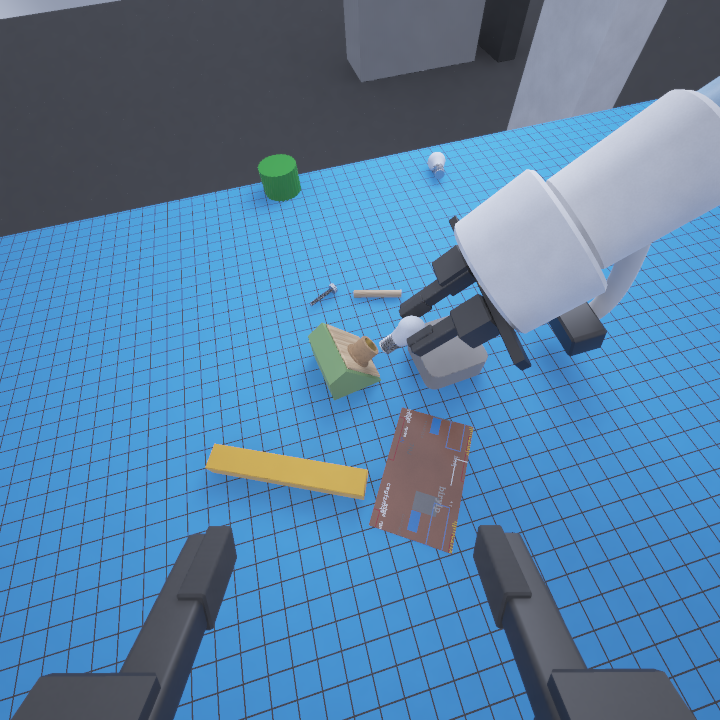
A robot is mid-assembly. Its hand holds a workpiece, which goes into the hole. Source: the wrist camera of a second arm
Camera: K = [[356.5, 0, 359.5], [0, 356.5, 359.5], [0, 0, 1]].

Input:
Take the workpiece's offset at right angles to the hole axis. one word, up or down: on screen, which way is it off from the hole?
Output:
down

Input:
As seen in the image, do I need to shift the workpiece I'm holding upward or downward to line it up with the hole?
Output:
upward

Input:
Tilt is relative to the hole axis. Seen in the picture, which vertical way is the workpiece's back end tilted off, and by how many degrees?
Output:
Down, 7°

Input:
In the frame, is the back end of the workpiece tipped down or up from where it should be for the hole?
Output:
down

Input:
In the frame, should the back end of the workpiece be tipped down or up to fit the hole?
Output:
up

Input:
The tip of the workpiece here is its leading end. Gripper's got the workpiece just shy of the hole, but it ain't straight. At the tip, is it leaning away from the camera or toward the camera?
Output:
Away

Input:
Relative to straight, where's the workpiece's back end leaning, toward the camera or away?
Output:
It's leaning toward the camera.

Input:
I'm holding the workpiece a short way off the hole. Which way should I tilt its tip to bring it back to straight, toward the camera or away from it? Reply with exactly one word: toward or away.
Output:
toward
